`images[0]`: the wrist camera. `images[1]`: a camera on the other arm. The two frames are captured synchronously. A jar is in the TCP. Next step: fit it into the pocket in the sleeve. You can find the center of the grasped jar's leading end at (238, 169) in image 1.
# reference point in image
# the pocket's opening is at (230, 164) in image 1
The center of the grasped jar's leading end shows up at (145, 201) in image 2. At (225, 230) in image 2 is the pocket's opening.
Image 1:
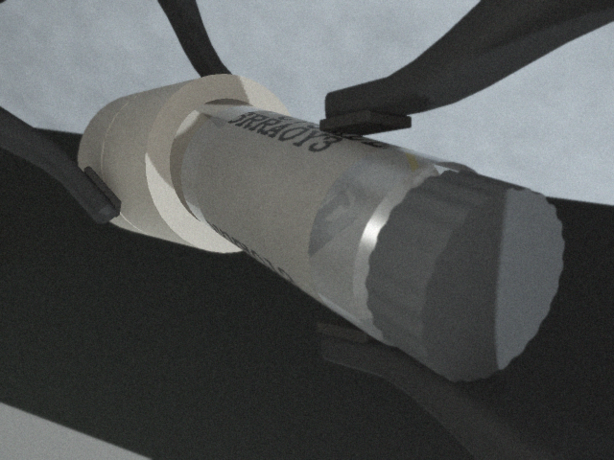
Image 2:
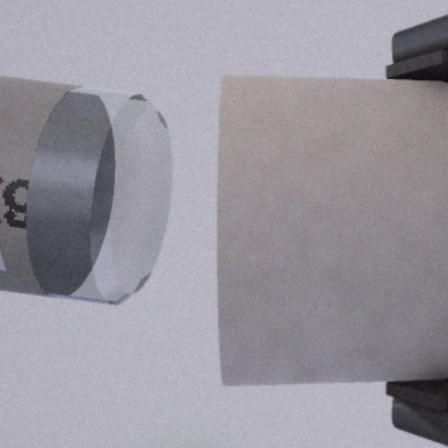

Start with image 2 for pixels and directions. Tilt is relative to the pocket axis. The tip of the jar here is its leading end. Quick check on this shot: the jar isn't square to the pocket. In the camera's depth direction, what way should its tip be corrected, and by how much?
Away from the camera, 9°
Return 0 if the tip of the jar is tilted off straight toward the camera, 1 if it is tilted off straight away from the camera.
0
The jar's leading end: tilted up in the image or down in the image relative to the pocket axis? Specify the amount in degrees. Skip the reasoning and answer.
7° down
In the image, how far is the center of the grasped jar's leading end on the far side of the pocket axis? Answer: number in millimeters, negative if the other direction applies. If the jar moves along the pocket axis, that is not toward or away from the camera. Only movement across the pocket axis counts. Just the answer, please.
-1
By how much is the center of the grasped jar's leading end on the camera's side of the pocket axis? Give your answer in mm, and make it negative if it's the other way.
1
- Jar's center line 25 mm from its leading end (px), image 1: (291, 193)
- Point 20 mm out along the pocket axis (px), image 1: (270, 165)
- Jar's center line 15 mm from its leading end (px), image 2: (47, 189)
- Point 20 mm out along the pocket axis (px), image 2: (91, 230)
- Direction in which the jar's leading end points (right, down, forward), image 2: [0.99, 0.13, -0.01]
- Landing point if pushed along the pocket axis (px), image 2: (224, 202)
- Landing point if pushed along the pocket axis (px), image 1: (216, 169)
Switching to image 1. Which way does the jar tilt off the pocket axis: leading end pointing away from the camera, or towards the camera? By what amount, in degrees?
1° away
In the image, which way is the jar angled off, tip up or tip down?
Tip up
